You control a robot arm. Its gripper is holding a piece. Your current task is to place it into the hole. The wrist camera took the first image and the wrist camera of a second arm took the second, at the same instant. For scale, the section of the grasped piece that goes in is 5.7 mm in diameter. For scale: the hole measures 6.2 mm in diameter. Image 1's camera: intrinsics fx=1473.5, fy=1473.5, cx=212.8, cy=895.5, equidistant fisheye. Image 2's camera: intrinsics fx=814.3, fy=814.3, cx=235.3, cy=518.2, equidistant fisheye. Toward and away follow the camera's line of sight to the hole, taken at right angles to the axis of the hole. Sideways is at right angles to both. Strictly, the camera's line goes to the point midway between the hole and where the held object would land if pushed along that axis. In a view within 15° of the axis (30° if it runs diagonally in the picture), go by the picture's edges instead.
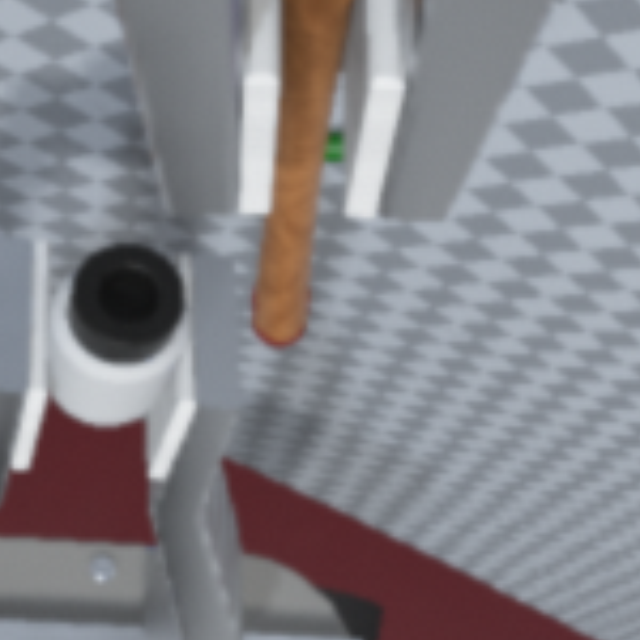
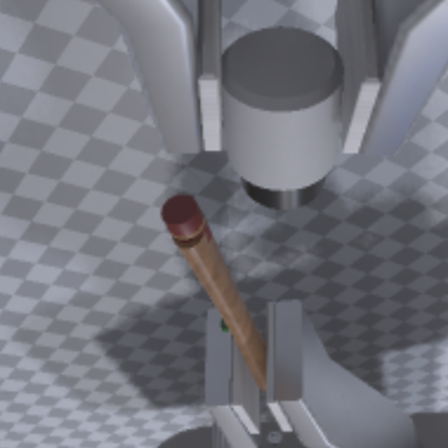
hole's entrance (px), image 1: [129, 292]
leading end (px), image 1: [278, 322]
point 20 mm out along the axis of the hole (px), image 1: [156, 212]
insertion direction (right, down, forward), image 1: [-0.17, -0.02, 0.98]
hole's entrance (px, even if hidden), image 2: [282, 177]
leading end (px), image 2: [178, 209]
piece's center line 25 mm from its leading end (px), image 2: [222, 288]
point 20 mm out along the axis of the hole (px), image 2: [283, 250]
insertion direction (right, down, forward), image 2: [-0.06, -0.23, -0.97]
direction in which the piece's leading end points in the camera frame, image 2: [-0.23, -0.22, -0.95]
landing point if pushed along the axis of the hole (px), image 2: [176, 198]
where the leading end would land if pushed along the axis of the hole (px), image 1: [273, 331]
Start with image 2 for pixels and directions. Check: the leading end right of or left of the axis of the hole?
left
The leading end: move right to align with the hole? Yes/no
yes
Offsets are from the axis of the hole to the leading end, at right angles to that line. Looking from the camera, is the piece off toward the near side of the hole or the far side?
Near side
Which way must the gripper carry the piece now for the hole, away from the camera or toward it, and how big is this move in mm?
Away from the camera, 2 mm.
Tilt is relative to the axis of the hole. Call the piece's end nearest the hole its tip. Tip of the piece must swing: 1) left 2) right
2
